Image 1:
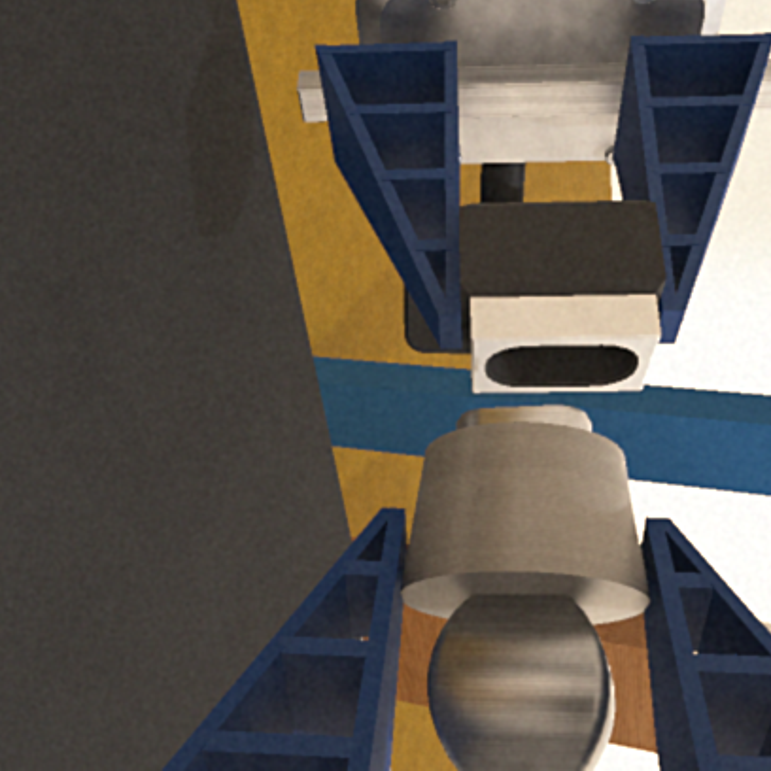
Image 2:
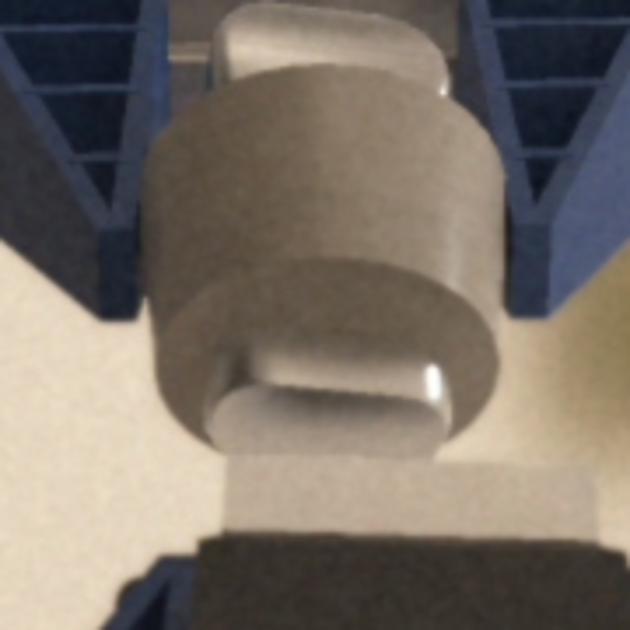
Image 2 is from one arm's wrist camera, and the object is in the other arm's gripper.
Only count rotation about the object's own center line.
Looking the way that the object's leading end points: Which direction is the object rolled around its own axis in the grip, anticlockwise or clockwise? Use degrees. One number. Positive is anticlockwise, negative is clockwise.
10
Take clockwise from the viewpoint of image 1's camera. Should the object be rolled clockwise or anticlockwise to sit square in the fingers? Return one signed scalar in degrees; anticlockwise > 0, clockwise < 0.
-10
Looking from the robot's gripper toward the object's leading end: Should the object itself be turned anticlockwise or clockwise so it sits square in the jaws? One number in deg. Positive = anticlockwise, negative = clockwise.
-10
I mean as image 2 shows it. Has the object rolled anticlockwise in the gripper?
No
